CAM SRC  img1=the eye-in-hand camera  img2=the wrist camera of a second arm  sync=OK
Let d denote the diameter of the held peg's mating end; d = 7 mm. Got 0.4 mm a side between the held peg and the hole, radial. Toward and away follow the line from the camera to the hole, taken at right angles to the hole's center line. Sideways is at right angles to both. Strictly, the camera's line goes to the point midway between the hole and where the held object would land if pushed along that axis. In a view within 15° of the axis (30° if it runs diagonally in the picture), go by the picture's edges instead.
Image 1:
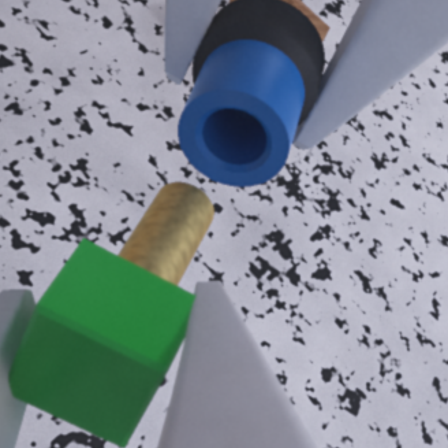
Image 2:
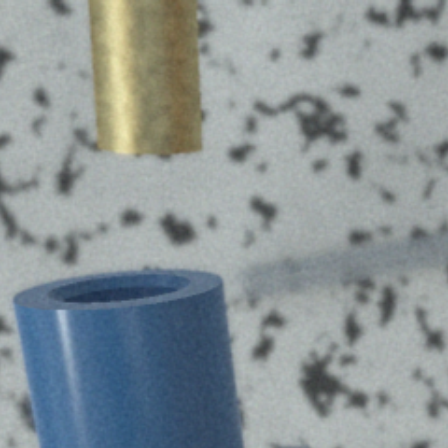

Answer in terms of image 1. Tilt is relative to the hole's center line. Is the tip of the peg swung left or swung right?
It's swung right.
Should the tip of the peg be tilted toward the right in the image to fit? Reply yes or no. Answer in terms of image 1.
no
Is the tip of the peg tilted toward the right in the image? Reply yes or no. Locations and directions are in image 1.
yes
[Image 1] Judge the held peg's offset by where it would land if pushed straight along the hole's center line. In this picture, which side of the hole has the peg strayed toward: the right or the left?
It has strayed toward the left.
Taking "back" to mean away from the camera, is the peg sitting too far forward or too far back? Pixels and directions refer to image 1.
too far back
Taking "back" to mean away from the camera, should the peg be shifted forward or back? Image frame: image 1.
forward
